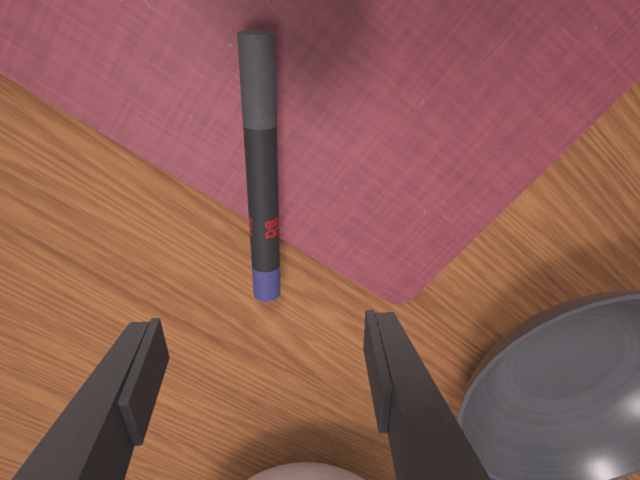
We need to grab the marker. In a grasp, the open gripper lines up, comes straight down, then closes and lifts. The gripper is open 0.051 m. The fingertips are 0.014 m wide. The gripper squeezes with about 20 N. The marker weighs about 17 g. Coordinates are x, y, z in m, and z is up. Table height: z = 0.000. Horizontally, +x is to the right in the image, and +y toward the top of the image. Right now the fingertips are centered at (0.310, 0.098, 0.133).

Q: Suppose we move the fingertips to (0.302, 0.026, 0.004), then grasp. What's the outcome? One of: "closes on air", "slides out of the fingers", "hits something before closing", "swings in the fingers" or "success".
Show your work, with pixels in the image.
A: Open fingertips: (226, 275) and (313, 272)
Their height above the table: 0.004 m
Way in: clear.
The fingers overlap it by 0.012 m from their tips.
Width at the pads: 0.015 m
Once gripped, the pads press on it head-on.
Weight: about 17 g
Center of mass: (262, 182), 0.060 m horizontally from the middle of where it's gripped
The pads can hold that.
Answer: success

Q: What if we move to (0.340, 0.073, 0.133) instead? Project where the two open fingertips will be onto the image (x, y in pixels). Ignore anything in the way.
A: (284, 399) and (459, 391)

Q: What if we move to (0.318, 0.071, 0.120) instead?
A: (216, 371) and (378, 364)

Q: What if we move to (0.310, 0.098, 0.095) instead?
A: (192, 255) and (346, 250)
